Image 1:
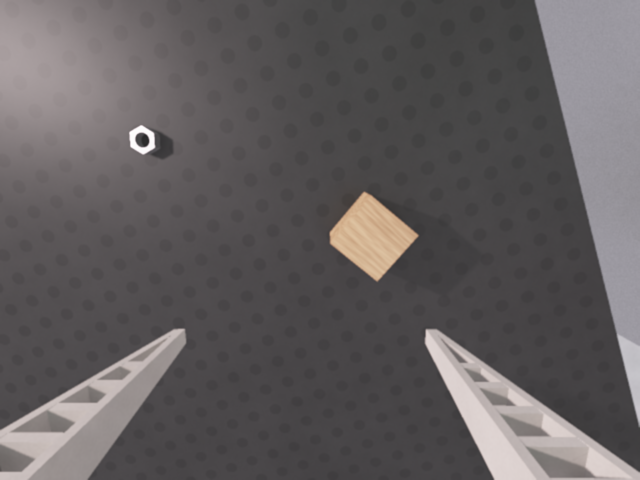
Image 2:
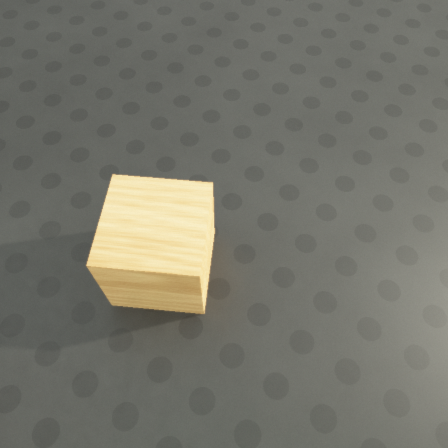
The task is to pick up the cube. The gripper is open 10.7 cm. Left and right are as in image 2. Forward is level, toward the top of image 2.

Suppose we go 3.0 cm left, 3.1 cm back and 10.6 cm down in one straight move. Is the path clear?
Yes
